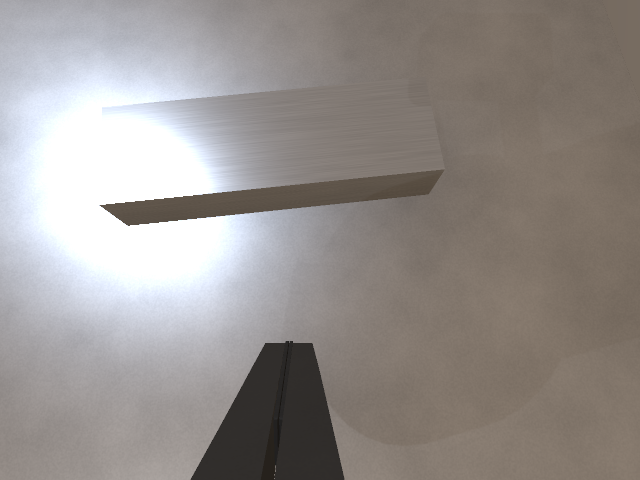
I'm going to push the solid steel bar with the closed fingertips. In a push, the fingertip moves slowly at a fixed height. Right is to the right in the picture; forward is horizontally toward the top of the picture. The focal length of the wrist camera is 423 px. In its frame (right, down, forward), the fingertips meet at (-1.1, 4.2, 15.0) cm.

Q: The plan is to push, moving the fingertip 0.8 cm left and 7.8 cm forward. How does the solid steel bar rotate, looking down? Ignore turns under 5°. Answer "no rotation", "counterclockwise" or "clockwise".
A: no rotation

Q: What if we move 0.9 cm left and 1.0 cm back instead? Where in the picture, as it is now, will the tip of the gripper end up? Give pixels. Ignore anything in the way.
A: (262, 390)

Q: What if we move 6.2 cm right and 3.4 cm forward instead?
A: (455, 265)
